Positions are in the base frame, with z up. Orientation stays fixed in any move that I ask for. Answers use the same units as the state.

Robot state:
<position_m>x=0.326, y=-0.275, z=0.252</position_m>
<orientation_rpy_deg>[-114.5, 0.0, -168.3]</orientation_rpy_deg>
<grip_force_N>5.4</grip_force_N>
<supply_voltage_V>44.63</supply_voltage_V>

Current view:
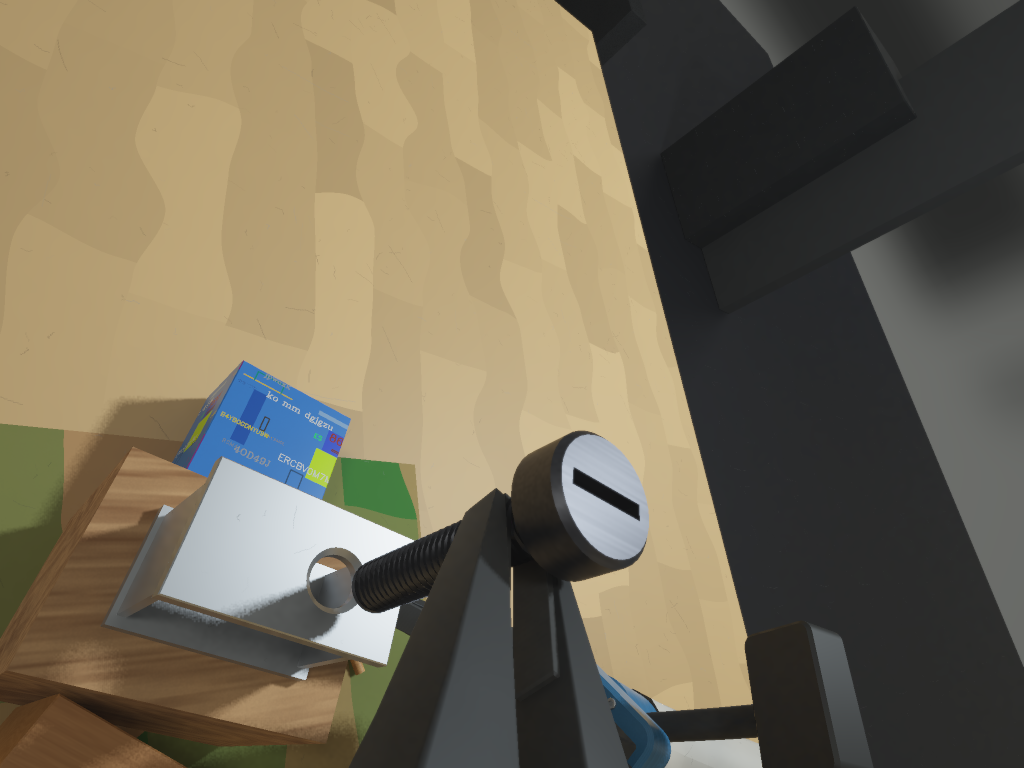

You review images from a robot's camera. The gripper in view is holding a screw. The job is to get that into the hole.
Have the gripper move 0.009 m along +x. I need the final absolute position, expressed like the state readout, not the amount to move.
x=0.335, y=-0.275, z=0.252
